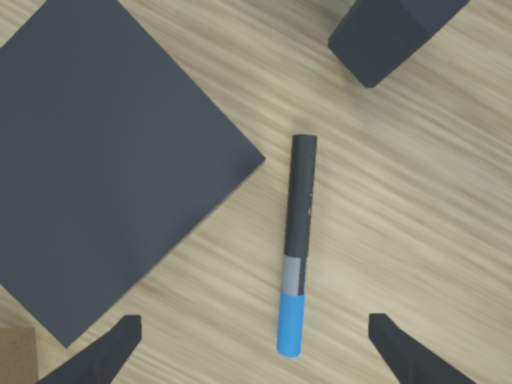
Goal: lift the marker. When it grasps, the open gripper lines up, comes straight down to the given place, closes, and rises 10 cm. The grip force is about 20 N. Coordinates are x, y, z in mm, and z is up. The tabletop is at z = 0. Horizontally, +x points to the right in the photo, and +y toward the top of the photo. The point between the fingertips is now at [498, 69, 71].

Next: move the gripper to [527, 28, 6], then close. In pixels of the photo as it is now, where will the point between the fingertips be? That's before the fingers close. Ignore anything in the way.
[298, 331]

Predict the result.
It's held firmly, and lifts cleanly.

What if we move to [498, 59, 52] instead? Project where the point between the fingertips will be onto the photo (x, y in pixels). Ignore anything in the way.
[255, 323]

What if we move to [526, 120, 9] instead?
[298, 194]

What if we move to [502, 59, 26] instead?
[261, 299]

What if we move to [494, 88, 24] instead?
[248, 249]
